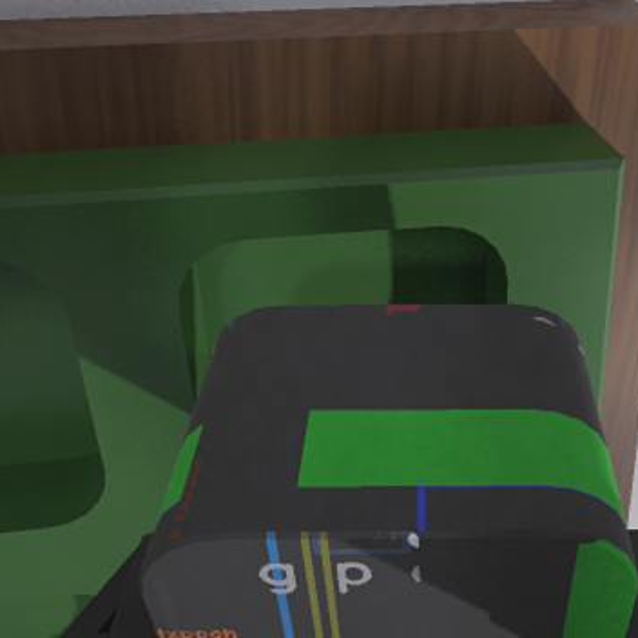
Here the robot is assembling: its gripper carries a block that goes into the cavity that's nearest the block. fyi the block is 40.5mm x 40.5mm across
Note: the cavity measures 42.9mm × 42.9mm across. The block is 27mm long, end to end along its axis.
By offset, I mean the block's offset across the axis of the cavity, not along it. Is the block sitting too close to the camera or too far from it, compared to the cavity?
Too close

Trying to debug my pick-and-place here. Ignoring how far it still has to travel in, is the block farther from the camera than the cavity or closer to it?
Closer

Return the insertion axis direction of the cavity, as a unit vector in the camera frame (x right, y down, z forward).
[-0.14, -0.40, 0.91]

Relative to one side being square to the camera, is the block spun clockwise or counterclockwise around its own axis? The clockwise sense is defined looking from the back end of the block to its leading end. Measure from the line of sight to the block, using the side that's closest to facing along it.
counterclockwise

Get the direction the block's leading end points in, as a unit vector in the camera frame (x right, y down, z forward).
[-0.01, -0.54, 0.84]

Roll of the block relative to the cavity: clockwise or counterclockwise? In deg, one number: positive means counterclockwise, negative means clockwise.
0

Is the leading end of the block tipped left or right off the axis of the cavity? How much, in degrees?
8 degrees right

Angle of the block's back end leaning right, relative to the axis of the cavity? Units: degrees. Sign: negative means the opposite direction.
-8

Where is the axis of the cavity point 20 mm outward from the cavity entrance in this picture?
(360, 479)

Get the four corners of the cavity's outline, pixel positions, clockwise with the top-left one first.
(167, 245), (510, 221), (501, 477), (212, 509)

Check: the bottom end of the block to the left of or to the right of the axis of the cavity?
right

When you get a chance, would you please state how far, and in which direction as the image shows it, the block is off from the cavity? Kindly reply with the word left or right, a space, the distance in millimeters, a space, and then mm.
right 5.3 mm

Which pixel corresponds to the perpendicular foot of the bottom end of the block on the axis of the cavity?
(358, 448)

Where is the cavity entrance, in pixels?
(352, 373)

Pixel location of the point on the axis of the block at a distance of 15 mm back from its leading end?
(397, 548)

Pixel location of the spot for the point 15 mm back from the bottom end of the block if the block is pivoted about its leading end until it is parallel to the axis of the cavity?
(416, 531)

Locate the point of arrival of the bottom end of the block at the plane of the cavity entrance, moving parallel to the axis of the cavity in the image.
(390, 359)

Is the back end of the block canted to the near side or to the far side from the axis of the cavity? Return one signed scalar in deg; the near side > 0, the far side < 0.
-9

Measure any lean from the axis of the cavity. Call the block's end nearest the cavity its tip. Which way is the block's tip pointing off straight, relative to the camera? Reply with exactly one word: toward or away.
toward

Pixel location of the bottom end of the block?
(401, 432)

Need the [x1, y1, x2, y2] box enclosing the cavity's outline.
[167, 221, 510, 509]

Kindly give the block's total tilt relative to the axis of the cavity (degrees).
12
